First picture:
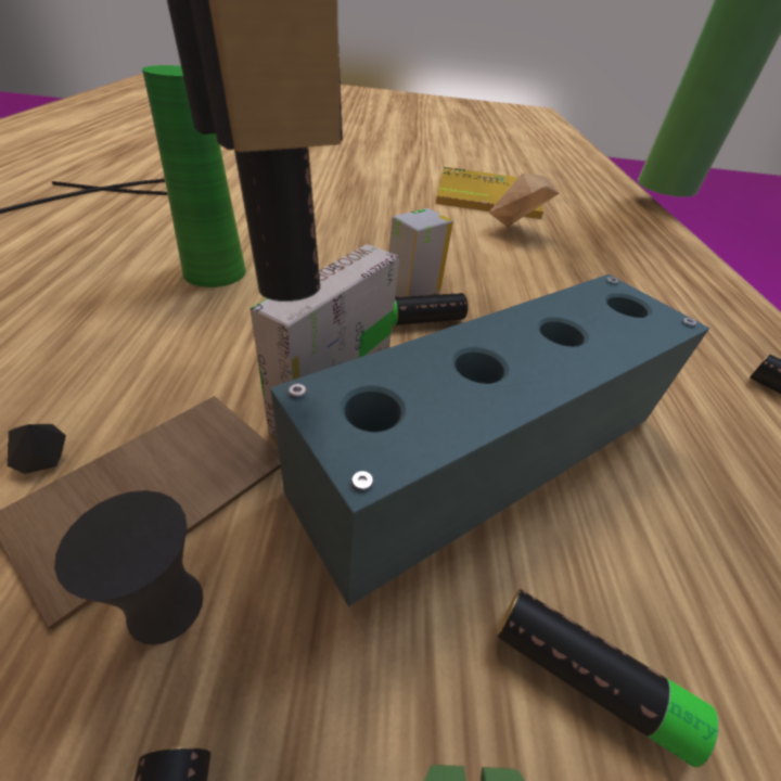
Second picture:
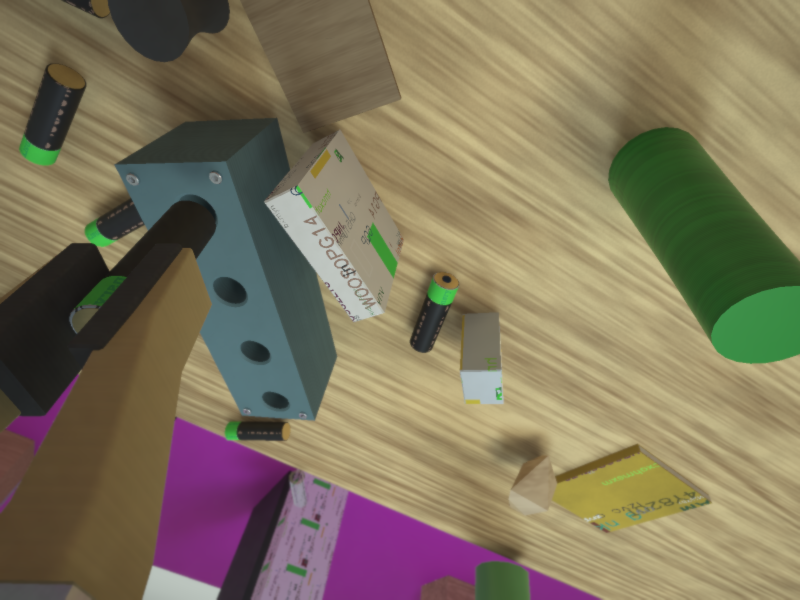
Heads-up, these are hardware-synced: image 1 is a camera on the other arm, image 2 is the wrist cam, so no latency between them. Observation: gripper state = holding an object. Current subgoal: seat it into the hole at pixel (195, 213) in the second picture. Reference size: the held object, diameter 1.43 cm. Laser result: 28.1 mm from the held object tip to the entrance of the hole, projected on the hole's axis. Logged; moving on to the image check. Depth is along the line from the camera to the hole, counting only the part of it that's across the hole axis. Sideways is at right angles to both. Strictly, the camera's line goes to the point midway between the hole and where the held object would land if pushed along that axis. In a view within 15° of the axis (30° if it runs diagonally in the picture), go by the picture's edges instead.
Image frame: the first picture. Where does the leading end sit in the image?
(290, 289)
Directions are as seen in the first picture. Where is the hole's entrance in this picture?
(373, 407)
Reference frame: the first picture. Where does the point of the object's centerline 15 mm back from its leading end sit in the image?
(281, 224)
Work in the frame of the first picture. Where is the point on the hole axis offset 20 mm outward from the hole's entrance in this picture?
(378, 347)
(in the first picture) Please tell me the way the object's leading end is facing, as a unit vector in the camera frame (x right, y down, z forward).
[-0.01, 0.80, 0.60]
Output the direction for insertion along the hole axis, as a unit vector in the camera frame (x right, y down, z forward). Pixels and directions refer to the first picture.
[-0.09, 0.73, 0.68]
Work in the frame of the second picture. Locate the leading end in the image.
(193, 220)
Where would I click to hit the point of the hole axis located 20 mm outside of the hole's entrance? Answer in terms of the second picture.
(167, 241)
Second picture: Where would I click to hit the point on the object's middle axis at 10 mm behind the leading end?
(179, 237)
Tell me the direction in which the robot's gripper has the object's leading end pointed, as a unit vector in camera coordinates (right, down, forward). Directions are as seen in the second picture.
[0.02, -0.62, 0.79]
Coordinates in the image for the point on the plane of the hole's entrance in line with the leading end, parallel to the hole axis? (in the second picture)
(232, 182)
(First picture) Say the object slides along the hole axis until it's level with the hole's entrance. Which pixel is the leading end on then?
(296, 378)
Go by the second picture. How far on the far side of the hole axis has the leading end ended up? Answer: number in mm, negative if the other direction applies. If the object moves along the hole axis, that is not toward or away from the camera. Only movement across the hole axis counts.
-24
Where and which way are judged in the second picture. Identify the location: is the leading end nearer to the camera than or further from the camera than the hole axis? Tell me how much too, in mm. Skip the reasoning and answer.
24 mm nearer
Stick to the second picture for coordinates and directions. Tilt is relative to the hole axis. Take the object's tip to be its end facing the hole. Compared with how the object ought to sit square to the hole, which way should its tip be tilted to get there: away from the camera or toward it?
Toward it
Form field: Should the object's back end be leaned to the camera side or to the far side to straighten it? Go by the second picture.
The back end should be leaned 6° to the far side.
